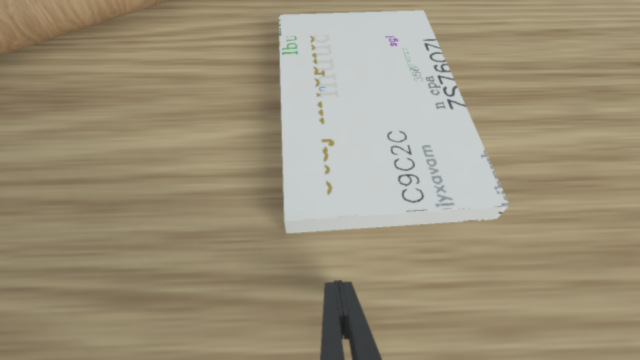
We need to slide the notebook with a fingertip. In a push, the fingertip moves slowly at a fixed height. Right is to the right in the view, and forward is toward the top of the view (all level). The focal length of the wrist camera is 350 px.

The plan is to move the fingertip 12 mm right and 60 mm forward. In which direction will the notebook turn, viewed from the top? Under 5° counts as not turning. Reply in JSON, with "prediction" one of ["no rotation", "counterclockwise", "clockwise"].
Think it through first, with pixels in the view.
The push goes from (337, 290) to (359, 159).
In the view, it goes mostly up.
The center of mass is at (368, 99).
The push's line passes through the center of mass.
Pushing up, through the center of mass, slides it with almost no turn.
Answer: {"prediction": "no rotation"}

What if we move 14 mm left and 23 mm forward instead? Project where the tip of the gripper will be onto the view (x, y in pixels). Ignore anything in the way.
(301, 233)

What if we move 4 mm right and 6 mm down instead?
(347, 295)

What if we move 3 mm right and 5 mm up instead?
(347, 286)
